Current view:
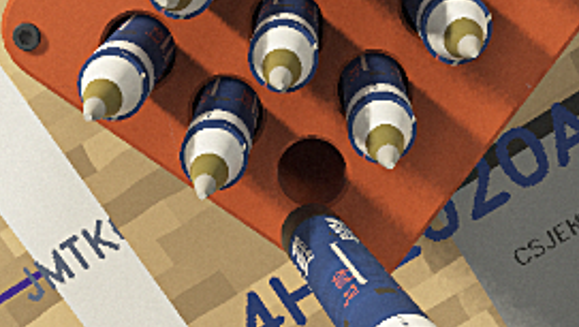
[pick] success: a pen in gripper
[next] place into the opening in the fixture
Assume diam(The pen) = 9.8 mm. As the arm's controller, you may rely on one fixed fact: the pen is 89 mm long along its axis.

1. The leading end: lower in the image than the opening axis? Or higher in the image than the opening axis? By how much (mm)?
4 mm lower

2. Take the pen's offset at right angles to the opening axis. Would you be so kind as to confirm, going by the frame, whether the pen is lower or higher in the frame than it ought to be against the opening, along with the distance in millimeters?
Lower, 4 mm

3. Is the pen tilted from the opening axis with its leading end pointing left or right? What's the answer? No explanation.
left

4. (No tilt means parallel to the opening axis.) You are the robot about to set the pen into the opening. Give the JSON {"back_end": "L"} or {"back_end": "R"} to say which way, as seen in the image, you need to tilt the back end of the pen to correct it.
{"back_end": "L"}

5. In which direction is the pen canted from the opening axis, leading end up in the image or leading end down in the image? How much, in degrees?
1° down

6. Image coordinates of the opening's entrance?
x=312, y=174

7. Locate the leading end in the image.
x=310, y=232

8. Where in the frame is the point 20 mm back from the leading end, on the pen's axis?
x=337, y=267

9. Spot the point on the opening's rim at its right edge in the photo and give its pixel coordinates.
x=347, y=174

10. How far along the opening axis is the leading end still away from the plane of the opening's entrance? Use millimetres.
Can't tell exactly when looking along the axis: about 5 to 30 mm. A look from the side would settle it.

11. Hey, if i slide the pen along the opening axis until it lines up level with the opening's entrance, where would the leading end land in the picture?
x=311, y=198

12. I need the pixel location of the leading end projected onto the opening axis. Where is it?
x=311, y=206
